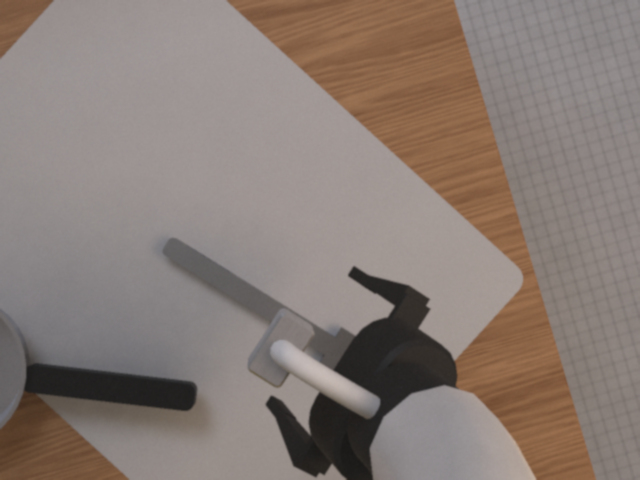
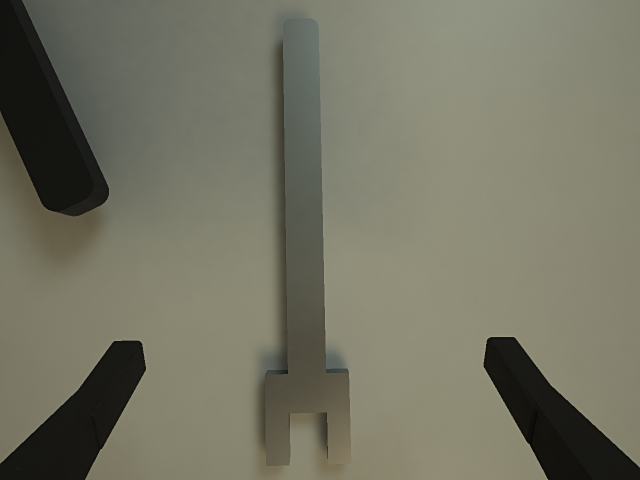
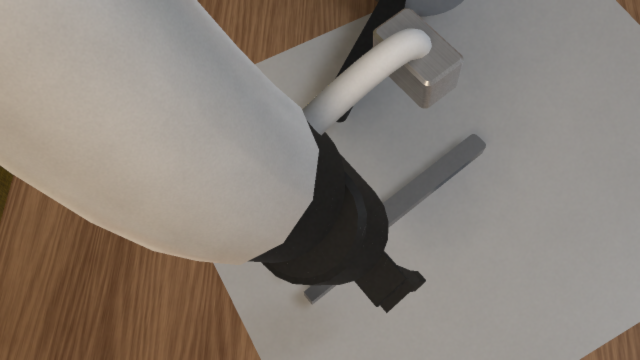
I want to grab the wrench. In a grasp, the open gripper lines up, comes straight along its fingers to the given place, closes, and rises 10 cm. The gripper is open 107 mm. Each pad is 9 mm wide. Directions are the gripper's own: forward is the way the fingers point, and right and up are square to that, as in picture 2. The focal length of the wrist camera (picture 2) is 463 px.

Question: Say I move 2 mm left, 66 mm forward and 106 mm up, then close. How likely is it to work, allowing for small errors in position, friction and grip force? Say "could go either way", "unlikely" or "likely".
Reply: unlikely
